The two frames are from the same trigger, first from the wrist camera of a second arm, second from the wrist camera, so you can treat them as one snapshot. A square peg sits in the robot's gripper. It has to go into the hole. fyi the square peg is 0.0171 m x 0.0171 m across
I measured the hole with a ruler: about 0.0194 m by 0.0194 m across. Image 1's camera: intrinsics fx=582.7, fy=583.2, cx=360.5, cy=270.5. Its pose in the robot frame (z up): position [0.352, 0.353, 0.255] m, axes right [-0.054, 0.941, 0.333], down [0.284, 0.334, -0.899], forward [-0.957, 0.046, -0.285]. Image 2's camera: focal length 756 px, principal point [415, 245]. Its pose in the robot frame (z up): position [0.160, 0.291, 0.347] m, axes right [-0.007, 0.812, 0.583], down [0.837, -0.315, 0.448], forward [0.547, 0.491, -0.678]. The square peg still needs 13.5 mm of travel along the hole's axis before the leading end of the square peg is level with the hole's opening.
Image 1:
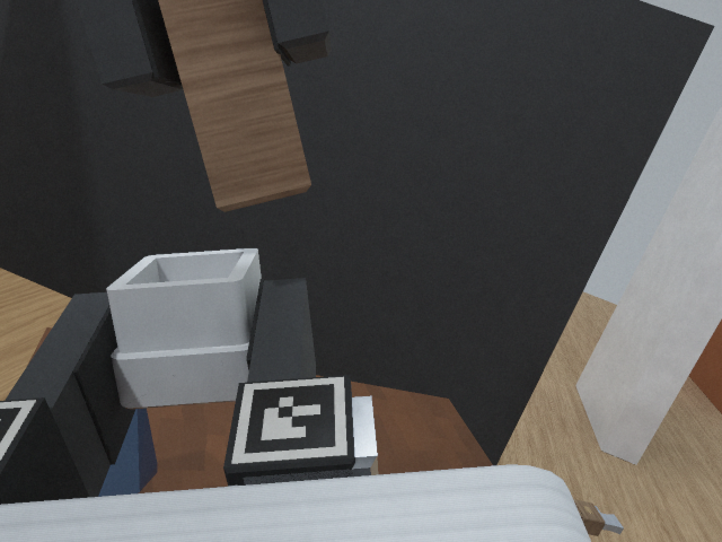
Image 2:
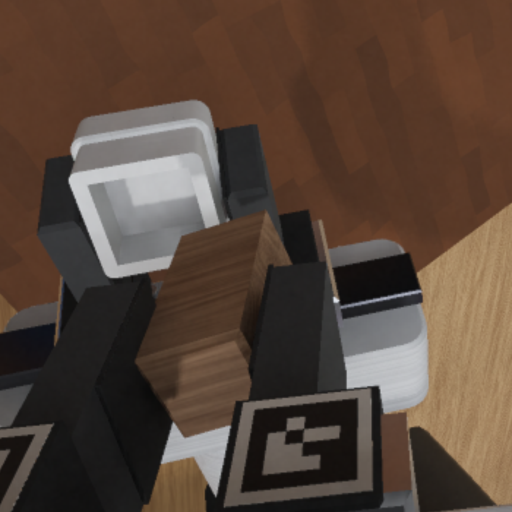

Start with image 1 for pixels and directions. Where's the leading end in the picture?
[262, 199]
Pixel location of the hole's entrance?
[189, 267]
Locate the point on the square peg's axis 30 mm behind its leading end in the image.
[219, 35]
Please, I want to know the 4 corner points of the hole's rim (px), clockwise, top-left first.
[125, 284], [155, 258], [244, 251], [228, 277]
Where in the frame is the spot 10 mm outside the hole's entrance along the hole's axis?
[181, 218]
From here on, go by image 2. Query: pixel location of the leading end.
[243, 256]
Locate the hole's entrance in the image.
[151, 217]
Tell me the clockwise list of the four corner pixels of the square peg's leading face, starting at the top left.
[190, 236], [263, 213], [293, 275], [224, 296]
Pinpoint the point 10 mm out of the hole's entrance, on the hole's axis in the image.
[148, 244]
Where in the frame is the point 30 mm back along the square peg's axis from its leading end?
[218, 354]
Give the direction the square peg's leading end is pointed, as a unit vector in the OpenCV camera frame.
[-0.06, -0.52, 0.85]
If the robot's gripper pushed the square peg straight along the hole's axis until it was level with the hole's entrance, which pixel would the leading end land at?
[241, 220]
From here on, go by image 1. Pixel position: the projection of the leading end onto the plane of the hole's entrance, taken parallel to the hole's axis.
[270, 267]
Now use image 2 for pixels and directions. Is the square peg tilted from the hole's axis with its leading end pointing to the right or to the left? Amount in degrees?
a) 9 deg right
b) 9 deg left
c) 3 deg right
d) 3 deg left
a
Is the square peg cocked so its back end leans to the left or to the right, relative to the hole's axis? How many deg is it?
Left, 9 deg
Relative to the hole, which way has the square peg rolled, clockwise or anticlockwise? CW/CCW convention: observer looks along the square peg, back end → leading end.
Anticlockwise
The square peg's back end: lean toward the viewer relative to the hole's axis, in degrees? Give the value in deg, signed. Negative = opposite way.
+1
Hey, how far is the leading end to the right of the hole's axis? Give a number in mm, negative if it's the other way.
+18
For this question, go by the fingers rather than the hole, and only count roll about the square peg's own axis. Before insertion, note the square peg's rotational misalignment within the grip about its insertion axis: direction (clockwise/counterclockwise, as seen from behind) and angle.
Counterclockwise, 12°
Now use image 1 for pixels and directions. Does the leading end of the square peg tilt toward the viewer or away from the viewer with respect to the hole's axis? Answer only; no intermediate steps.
Toward
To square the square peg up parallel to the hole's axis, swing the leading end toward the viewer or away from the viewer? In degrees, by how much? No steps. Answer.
Away, 5 deg
